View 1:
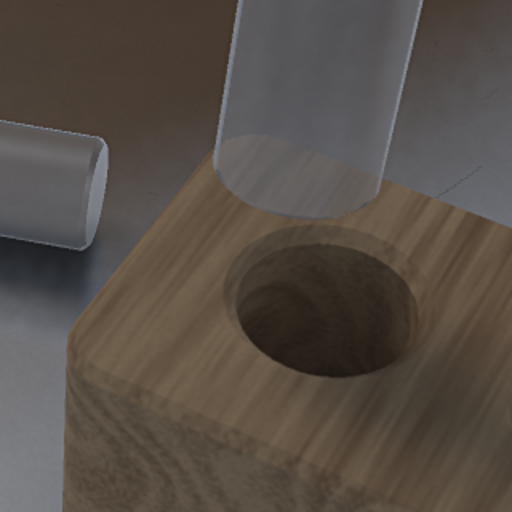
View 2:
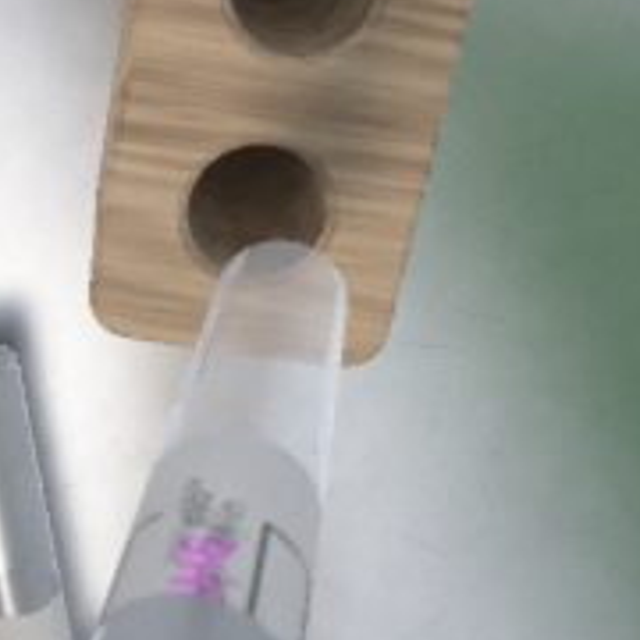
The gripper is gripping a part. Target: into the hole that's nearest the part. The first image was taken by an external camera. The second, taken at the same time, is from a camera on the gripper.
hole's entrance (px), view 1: (328, 298)
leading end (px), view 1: (295, 177)
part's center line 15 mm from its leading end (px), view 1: (316, 66)
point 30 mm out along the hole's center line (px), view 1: (362, 121)
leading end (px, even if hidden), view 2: (282, 298)
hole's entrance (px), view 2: (258, 215)
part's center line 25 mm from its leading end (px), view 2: (265, 369)
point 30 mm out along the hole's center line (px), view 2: (275, 283)
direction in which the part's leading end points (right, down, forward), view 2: [0.21, -0.38, 0.90]
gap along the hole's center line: 21 mm
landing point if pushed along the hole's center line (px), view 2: (269, 250)
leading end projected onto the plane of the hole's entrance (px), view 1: (276, 296)
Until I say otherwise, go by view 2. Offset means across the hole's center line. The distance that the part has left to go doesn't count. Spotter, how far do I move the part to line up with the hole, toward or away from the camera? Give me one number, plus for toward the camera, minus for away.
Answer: +7 mm
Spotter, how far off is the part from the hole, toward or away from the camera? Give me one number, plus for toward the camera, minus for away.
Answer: -7 mm
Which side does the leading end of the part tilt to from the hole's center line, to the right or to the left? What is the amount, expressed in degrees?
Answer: 11° right
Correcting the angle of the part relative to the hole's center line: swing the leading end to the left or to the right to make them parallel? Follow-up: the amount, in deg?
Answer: 11° left
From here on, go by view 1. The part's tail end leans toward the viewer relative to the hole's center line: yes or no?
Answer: no
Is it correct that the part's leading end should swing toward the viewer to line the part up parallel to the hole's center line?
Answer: no
